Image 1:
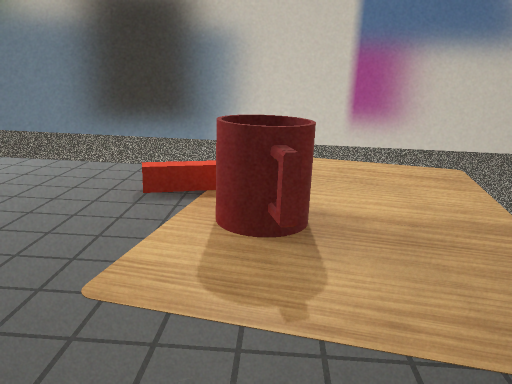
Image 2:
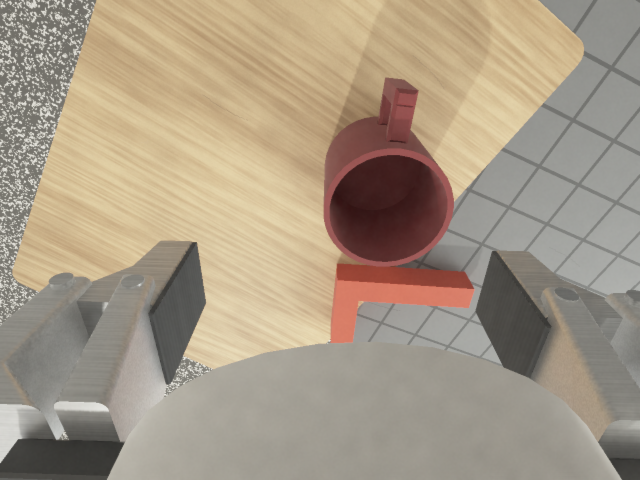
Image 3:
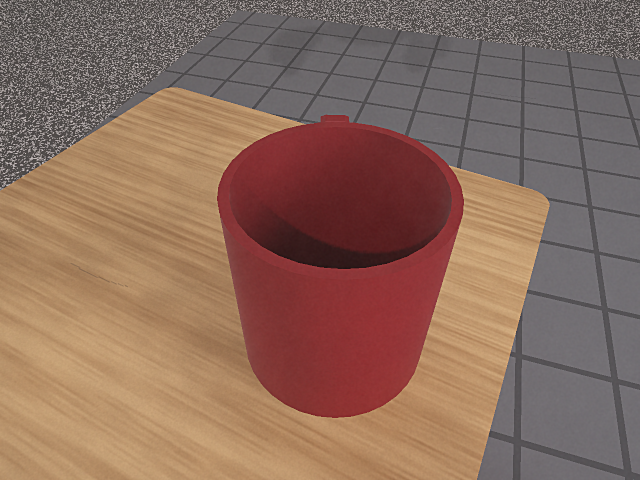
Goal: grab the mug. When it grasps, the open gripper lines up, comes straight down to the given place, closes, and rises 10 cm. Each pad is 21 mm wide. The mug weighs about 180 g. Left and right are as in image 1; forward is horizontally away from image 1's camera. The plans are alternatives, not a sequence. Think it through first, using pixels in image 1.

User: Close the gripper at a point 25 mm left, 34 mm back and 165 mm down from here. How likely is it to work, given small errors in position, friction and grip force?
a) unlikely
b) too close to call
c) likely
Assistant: Open fingertips: (228, 216) and (338, 207)
Their height above the table: 26 mm
Way in: clear.
The fingers overlap it by 41 mm from their tips.
Width at the pads: 13 mm
Once gripped, the pads press on it about 10° from head-on.
Weight: about 180 g
Center of mass: (265, 180), 52 mm horizontally from the middle of where it's gripped
The pads can hold that.
Answer: c

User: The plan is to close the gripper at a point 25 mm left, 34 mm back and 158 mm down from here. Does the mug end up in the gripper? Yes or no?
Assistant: Open fingertips: (229, 204) and (340, 196)
Their height above the table: 34 mm
Way in: clear.
The fingers overlap it by 33 mm from their tips.
Width at the pads: 12 mm
Once gripped, the pads press on it head-on.
Weight: about 180 g
Center of mass: (265, 180), 52 mm horizontally from the middle of where it's gripped
The pads can hold that.
Answer: Yes

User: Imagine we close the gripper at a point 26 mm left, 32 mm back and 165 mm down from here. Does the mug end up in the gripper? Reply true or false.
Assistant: Open fingertips: (226, 214) and (336, 206)
Their height above the table: 27 mm
Way in: clear.
The fingers overlap it by 41 mm from their tips.
Width at the pads: 13 mm
Once gripped, the pads press on it about 5° from head-on.
Weight: about 180 g
Center of mass: (265, 180), 51 mm horizontally from the middle of where it's gripped
The pads can hold that.
Answer: true
